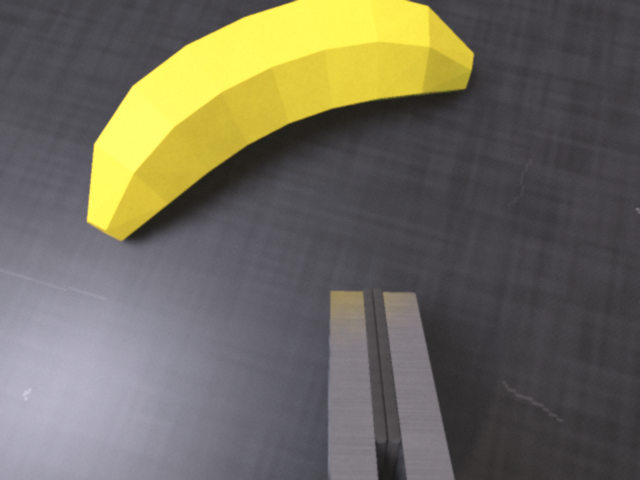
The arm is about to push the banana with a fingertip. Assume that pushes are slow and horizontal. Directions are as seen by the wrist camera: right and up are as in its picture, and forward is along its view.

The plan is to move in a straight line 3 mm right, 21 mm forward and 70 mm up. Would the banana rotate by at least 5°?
Yes.

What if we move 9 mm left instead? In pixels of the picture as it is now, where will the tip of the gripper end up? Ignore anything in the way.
(329, 315)
